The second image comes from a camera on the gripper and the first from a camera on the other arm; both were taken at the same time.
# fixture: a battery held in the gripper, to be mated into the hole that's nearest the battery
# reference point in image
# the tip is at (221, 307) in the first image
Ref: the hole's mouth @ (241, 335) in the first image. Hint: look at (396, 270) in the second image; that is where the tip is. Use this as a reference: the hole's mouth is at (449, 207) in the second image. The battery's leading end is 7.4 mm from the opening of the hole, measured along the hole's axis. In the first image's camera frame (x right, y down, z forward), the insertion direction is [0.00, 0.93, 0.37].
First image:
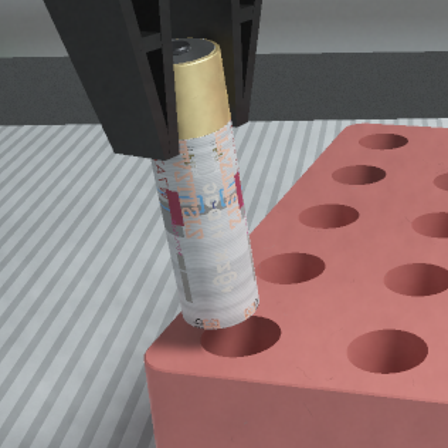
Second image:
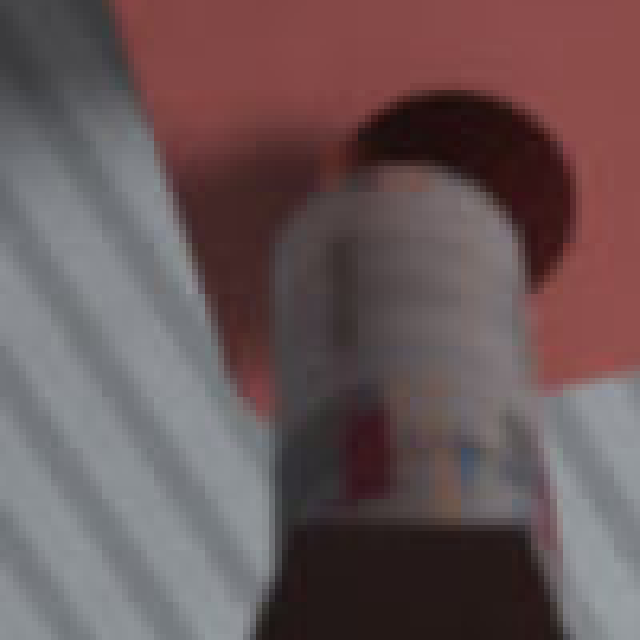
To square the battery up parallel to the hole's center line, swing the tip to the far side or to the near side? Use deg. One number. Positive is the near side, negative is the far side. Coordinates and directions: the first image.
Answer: 5

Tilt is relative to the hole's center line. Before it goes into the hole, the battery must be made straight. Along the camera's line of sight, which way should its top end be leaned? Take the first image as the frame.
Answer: Away from the camera

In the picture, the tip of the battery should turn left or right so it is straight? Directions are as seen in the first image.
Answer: left

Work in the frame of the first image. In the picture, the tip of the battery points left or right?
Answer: right
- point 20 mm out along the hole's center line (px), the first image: (234, 261)
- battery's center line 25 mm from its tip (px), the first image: (205, 217)
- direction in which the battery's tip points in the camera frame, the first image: [0.04, 0.89, 0.46]
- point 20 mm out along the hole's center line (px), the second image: (462, 340)
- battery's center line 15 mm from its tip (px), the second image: (404, 396)
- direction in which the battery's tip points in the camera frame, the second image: [-0.04, -0.40, 0.92]
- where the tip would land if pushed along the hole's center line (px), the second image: (393, 223)
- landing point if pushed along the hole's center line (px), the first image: (223, 334)

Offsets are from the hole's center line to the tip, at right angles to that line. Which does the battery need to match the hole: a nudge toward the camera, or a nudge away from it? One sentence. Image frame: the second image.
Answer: It needs a nudge toward the camera.

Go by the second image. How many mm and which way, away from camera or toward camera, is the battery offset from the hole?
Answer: 0.9 mm away from the camera.
